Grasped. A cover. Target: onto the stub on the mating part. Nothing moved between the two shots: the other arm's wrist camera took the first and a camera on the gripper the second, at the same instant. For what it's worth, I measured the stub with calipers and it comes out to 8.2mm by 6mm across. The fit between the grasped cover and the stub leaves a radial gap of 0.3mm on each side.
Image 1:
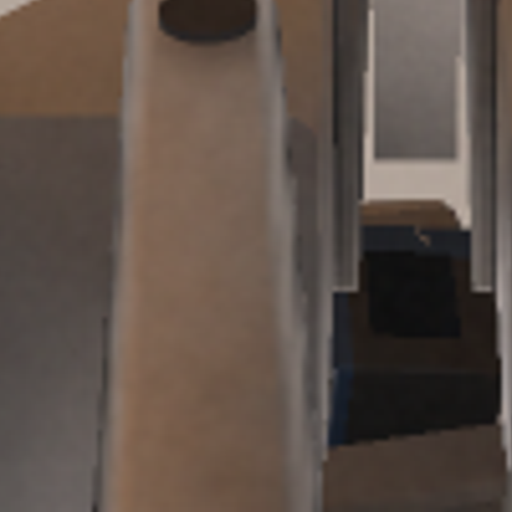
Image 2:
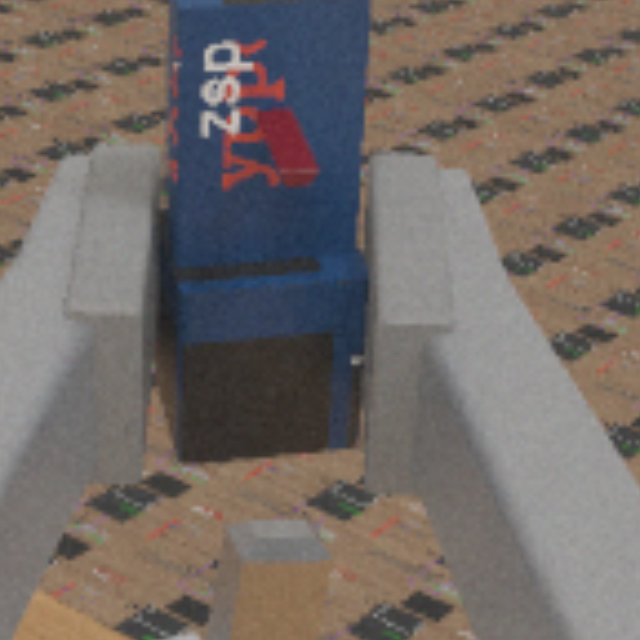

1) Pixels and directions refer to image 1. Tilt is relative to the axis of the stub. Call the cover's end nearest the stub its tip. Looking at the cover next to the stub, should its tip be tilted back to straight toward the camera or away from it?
Its tip should be tilted back toward the camera.
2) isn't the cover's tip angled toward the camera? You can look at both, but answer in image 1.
no
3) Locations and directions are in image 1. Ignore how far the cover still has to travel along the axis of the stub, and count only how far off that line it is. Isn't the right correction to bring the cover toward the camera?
No
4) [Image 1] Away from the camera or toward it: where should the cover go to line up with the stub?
Away from it
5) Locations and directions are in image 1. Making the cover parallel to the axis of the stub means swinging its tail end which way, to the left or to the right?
right
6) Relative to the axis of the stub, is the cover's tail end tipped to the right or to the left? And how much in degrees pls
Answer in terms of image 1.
left, 6°
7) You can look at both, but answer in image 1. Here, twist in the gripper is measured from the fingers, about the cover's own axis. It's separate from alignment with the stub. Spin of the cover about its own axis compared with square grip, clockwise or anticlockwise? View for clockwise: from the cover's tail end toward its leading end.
anticlockwise
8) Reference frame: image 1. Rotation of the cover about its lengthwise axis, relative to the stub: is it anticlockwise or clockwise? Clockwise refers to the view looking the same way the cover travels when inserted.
clockwise
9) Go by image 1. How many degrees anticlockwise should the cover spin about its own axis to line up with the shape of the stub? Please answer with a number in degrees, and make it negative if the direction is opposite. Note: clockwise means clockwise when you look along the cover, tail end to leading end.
4
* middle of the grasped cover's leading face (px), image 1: [412, 293]
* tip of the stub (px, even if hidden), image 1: [416, 131]
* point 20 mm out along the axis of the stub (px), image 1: [416, 320]
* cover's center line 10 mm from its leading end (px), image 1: [398, 402]
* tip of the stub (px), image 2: [281, 528]
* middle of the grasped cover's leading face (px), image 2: [254, 413]
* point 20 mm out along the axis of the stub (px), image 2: [319, 325]
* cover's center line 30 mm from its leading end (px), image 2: [266, 98]
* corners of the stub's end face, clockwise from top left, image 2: [248, 520], [305, 519], [315, 537], [257, 538]
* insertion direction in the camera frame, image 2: [-0.15, 0.93, 0.32]
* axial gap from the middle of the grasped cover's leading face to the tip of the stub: 12 mm
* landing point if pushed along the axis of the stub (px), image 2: [234, 531]
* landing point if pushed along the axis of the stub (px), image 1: [411, 179]
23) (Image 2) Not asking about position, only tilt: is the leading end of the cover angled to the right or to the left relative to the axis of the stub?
right
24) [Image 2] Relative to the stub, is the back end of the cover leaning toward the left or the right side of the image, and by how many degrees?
Toward the left side, 6 degrees
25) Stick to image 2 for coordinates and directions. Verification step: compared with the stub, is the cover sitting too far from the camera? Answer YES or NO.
NO
